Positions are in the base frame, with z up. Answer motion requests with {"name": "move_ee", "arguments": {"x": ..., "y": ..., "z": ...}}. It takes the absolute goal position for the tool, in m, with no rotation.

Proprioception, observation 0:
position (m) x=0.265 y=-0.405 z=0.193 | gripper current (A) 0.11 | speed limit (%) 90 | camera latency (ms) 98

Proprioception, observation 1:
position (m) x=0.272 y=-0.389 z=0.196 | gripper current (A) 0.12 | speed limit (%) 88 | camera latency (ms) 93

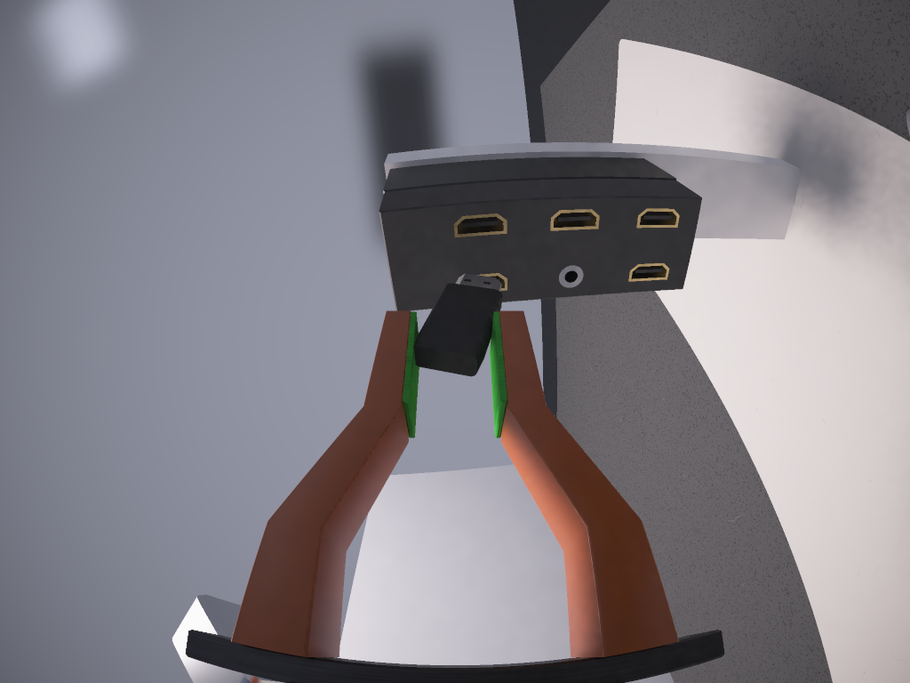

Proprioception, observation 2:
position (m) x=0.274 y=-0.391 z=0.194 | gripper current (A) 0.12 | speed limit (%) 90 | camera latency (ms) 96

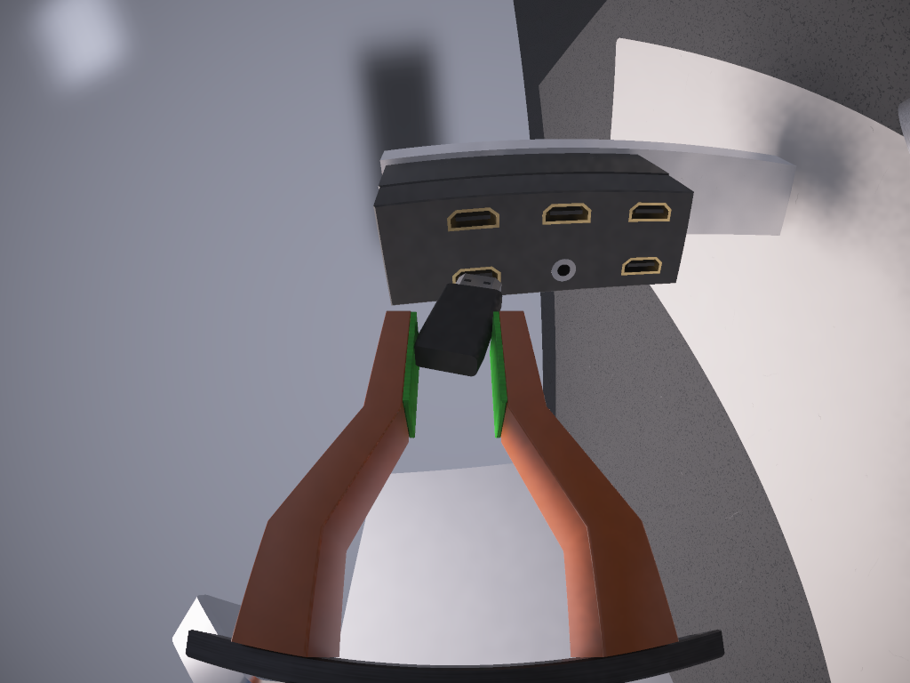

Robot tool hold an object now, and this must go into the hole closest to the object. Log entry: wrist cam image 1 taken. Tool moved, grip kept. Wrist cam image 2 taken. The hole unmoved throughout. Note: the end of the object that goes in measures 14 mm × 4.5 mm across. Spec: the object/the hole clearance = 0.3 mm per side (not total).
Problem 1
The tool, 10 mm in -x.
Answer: {"name": "move_ee", "arguments": {"x": 0.264, "y": -0.391, "z": 0.194}}
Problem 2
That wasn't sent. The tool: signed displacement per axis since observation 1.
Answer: x=0.002 y=-0.002 z=-0.002
